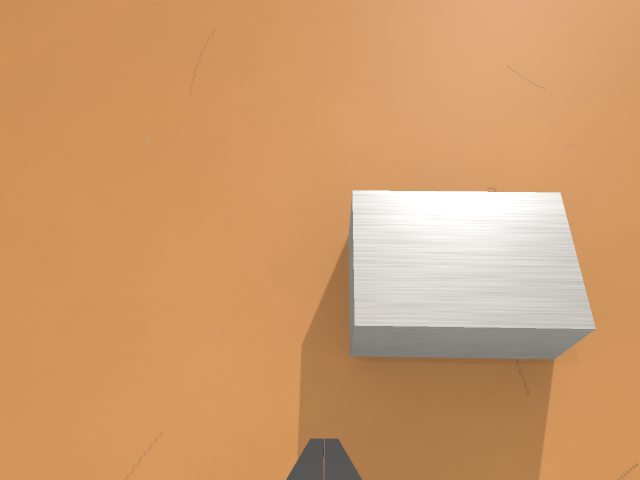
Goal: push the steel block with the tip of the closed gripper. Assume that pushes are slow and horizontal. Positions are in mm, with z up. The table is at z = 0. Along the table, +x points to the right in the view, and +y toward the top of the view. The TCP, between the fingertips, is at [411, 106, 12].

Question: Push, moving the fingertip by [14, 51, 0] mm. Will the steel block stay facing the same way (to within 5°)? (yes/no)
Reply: no

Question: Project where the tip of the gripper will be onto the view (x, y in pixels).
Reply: [373, 265]

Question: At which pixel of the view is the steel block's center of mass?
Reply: [454, 275]
